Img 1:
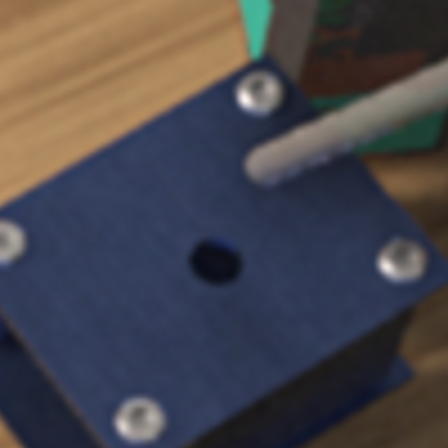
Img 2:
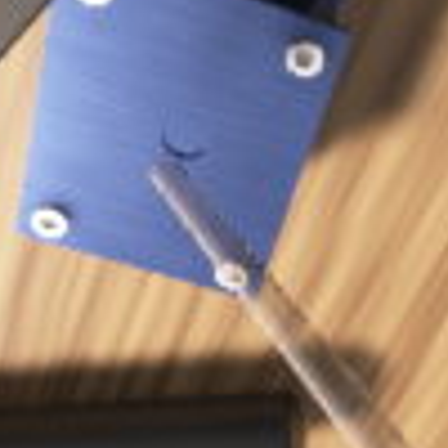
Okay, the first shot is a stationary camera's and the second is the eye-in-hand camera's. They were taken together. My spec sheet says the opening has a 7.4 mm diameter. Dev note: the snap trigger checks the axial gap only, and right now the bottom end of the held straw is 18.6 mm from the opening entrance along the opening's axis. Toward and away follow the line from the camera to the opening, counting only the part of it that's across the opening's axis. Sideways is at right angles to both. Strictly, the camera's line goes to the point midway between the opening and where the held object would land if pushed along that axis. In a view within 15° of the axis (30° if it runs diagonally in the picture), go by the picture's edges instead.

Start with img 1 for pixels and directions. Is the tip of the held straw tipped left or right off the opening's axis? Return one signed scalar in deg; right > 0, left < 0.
-28
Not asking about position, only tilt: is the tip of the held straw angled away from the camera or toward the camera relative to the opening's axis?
away
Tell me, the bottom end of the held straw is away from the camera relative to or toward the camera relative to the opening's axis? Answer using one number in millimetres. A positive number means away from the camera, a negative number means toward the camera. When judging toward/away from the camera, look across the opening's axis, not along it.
4.5
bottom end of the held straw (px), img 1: (262, 167)
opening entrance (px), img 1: (216, 261)
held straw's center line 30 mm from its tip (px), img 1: (403, 104)
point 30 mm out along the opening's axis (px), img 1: (244, 144)
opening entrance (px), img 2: (184, 139)
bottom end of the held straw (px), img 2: (166, 172)
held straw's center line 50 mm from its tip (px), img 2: (312, 358)
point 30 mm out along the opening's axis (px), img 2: (150, 247)
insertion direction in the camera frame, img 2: [0.00, -0.66, 0.75]
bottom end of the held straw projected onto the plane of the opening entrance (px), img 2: (186, 110)
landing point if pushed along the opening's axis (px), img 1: (243, 238)
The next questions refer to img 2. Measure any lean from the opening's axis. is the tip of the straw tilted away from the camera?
yes
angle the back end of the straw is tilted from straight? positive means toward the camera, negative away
+15°
